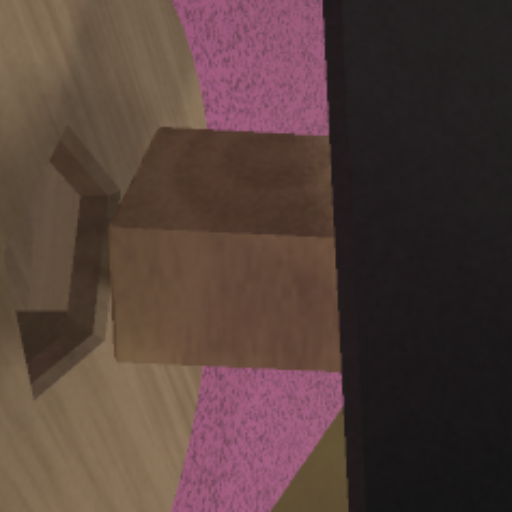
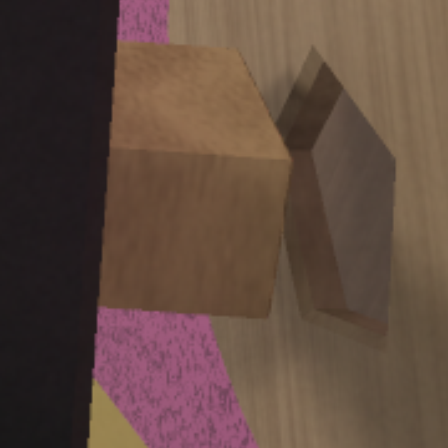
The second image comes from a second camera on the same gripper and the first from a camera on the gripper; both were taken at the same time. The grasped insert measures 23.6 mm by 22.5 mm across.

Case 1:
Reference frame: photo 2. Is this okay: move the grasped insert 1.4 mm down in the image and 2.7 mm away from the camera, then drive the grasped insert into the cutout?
Not yet. That move goes the wrong way. Tilt the grasped insert's rear end 4° down in the image, pivoting on its leading end. Turn it 5° counterclockwise, as seen from its rear end. Move the grasped insert 1.4 mm down in the image and 2.7 mm toward the camera. Then slide it straight in.
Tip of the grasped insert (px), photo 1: [146, 244]
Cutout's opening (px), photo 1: [69, 259]
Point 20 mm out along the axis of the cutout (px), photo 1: [265, 257]
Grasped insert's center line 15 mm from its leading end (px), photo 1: [289, 251]
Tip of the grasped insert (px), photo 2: [239, 185]
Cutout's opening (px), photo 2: [327, 201]
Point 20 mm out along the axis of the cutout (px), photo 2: [103, 201]
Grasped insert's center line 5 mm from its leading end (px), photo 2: [185, 181]
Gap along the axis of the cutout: 6.7 mm
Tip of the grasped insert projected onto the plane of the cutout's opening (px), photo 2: [313, 185]
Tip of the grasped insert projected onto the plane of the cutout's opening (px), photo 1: [82, 245]
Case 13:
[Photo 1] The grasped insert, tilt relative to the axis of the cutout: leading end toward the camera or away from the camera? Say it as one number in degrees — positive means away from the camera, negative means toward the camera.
-2
